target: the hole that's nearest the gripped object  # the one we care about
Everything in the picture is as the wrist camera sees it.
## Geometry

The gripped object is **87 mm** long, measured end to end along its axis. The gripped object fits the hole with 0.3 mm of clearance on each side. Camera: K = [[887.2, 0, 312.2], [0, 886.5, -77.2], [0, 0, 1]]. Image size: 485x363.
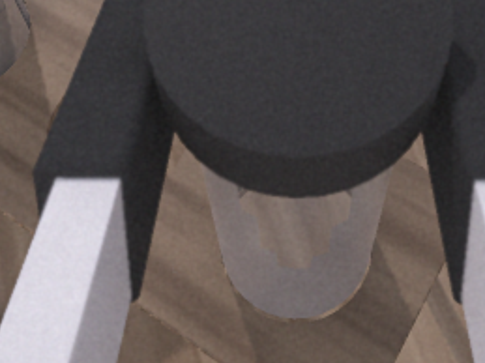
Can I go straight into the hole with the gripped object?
Yes. It's lined up and straight, so push it straight in.
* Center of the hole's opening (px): (296, 241)
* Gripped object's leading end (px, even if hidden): (296, 239)
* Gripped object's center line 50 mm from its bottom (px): (297, 137)
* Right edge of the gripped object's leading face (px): (363, 239)
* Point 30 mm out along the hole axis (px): (296, 188)
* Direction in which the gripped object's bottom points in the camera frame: [-0.02, 0.59, 0.81]
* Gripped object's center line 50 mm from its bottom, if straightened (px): (297, 137)
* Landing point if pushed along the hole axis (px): (296, 241)
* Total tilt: 0 degrees
